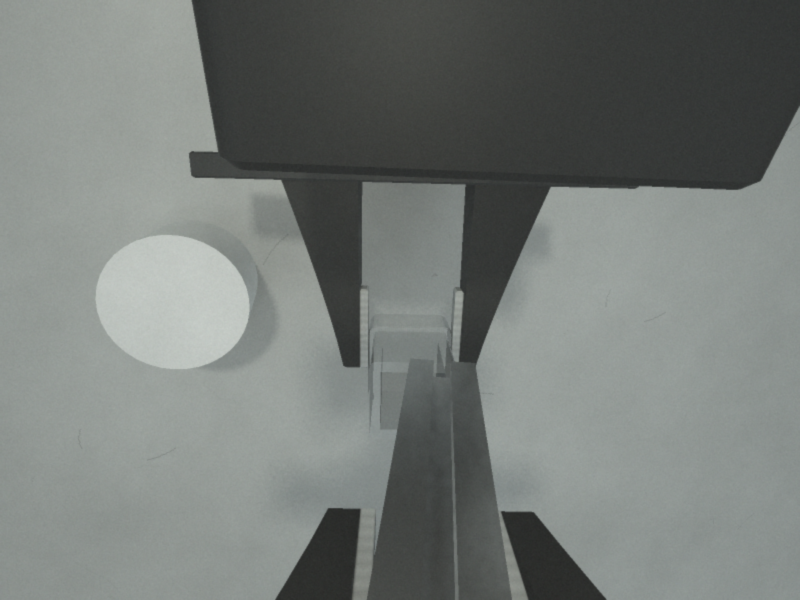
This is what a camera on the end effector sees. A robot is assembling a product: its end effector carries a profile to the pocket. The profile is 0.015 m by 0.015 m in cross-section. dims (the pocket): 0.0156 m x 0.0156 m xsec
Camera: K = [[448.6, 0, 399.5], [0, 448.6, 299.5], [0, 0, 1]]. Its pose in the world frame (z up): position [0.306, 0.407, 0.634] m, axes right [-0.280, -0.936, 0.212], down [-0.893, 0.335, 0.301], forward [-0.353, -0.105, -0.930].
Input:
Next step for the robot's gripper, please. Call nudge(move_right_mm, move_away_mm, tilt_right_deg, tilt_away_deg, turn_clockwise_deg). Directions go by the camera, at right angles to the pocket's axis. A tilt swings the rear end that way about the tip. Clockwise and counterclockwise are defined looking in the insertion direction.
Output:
nudge(-7.1, 3.6, 6, 1, 0)
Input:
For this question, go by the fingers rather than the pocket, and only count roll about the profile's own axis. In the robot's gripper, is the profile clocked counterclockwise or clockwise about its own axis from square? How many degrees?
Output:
0 degrees
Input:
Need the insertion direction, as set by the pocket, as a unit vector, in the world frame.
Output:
[-0.08, -0.18, -0.98]
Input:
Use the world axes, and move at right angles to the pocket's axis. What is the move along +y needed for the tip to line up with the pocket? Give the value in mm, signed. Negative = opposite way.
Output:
7.5
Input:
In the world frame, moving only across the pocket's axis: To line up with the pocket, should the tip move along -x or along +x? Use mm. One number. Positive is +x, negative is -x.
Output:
-2.5
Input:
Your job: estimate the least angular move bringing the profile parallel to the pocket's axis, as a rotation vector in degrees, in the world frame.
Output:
[6, -2, 0]
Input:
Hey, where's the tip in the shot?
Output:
(440, 390)
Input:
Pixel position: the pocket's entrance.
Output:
(412, 401)
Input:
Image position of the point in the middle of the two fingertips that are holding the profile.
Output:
(430, 521)
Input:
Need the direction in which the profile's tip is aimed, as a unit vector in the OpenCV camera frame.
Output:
[0.09, -0.28, 0.95]
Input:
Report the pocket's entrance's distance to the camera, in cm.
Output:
11.2 cm
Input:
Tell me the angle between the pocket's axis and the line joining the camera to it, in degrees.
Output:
29
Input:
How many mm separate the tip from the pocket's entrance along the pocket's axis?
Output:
2.7 mm
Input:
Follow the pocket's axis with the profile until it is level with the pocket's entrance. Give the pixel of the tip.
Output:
(439, 384)
